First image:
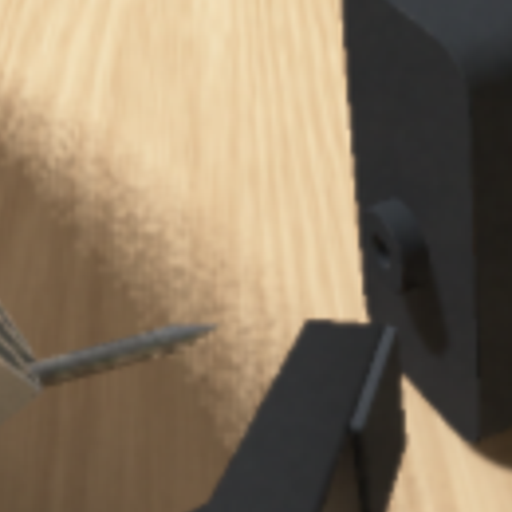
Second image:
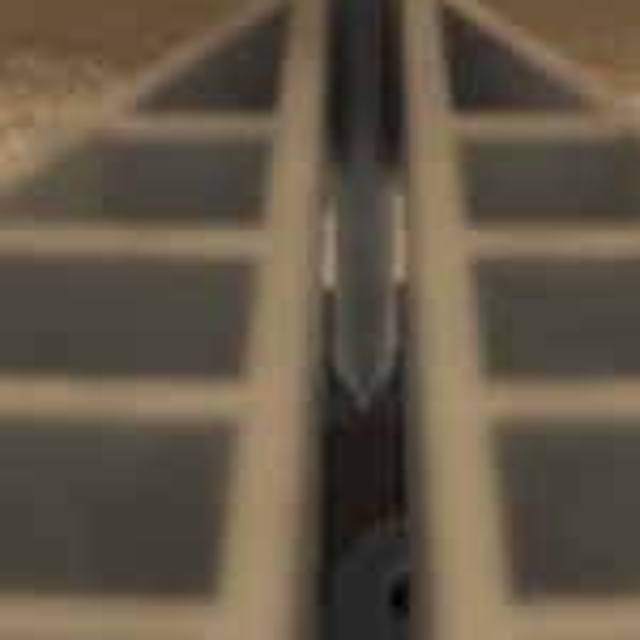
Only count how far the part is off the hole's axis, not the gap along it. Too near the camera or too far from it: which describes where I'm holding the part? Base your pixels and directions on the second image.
Too far from it.

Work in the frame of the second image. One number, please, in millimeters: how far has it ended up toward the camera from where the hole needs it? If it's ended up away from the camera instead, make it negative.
-3 mm

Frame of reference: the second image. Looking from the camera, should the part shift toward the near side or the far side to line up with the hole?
Near side

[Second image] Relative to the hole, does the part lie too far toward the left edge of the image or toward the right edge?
It lies too far toward the right edge.

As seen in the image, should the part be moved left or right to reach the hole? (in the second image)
Left

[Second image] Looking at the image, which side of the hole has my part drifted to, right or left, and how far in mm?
Right, 1 mm

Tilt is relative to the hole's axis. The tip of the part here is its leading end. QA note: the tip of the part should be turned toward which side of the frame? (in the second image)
Right

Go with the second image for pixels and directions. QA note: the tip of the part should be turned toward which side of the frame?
Right

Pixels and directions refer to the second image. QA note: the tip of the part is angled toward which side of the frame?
Left
